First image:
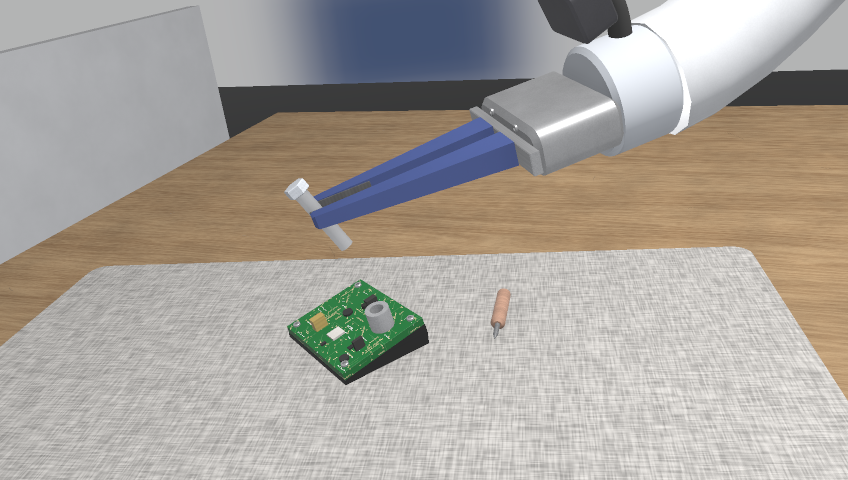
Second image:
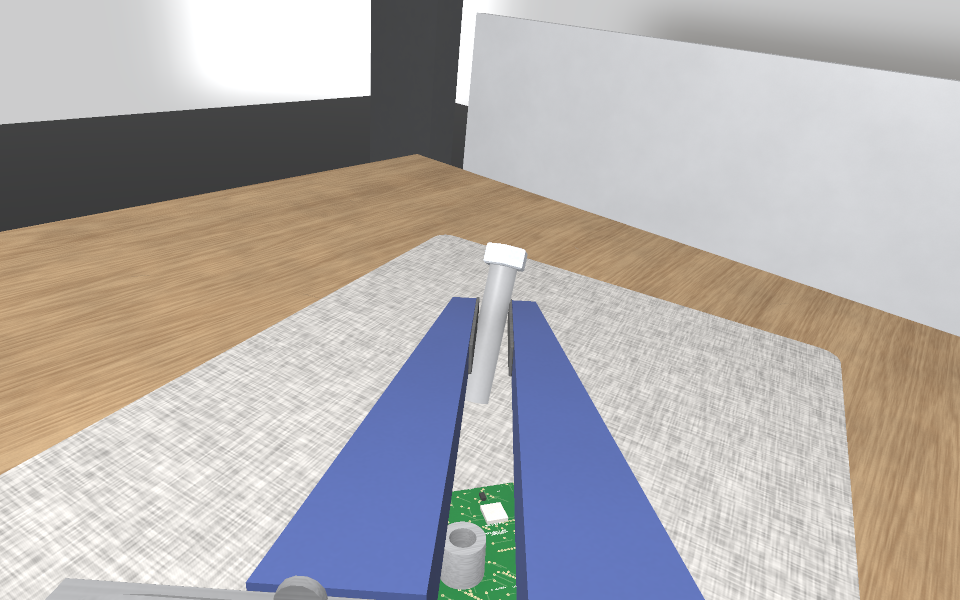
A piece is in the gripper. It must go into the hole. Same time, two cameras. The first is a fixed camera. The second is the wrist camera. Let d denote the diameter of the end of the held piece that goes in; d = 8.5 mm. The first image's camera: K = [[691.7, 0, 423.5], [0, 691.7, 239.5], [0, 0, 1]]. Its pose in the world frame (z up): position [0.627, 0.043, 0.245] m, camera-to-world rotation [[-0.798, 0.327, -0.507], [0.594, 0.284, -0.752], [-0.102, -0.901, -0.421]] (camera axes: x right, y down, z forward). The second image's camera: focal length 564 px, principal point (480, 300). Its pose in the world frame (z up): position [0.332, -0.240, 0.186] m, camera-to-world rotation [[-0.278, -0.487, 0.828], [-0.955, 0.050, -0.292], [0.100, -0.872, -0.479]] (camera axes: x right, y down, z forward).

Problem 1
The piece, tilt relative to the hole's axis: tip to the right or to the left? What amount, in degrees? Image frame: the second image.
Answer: left, 10°
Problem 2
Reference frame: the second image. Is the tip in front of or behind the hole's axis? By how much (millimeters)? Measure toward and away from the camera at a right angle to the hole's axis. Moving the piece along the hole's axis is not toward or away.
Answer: behind, 3.4 mm
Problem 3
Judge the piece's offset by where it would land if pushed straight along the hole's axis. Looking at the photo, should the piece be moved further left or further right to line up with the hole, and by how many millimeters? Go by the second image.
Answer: Further left, 1.7 mm
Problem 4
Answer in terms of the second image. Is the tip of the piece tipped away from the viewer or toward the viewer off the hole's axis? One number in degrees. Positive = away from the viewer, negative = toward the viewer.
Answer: -19
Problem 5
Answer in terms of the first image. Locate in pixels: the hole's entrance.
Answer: (376, 308)
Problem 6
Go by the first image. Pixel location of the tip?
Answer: (346, 245)
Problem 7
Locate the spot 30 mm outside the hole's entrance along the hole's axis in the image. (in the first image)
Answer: (362, 269)
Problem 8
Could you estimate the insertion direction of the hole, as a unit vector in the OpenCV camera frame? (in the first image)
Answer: [0.25, 0.82, 0.51]
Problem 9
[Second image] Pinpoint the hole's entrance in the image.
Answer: (462, 537)
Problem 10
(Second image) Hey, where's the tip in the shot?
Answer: (474, 400)
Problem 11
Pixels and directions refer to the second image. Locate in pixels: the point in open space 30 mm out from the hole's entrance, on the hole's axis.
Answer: (466, 458)
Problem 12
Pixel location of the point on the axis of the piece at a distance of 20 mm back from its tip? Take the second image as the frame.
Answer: (488, 335)
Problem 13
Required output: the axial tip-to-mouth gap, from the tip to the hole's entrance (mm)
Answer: 48.3 mm
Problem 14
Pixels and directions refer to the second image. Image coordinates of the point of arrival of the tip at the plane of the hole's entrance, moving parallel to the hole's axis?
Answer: (468, 530)
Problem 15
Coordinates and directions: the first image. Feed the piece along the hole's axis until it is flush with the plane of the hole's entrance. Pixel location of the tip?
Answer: (370, 309)
